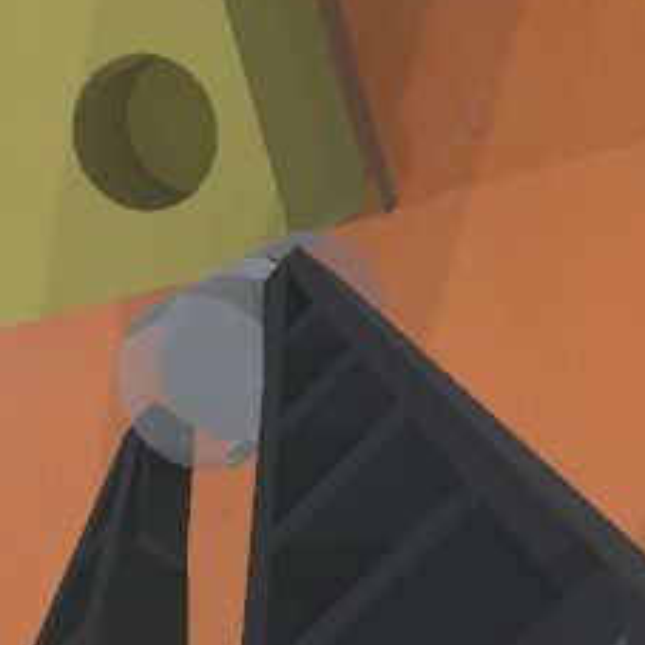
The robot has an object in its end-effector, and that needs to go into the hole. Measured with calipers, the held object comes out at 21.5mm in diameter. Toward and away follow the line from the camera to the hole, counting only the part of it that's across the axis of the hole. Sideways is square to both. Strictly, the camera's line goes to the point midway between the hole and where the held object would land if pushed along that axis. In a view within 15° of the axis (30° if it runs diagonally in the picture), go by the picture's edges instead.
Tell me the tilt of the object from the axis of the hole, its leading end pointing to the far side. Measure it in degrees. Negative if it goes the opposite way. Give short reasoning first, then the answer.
Leading end at [315, 300]
30 mm back along its center line: [248, 348]
If it were straight, that would be at [248, 348]
The difference has a component of 0.0 px to the far side
At about 7.09 px/mm, that's 0.0 / 7.09 = 0.0 mm
Its tail end leans asin(0.0 / 30) = 0° that way
=> 0

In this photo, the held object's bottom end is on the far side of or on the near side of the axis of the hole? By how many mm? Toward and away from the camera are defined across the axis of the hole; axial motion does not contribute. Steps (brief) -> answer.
Leading end at [315, 300], hole at [143, 132]
Gap along the axis ≈ 2.1 mm
Pushed straight in, it lands at [319, 297]
Its miss has a component of 94.6 px to the near side
Scale that way ≈ 6.09 px/mm
Offset = 94.6 / 6.09 = 15.5 mm
=> near side, 15.5 mm
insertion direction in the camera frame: [0.37, -0.15, 0.92]
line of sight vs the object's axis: 21°
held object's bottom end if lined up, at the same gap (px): [138, 134]
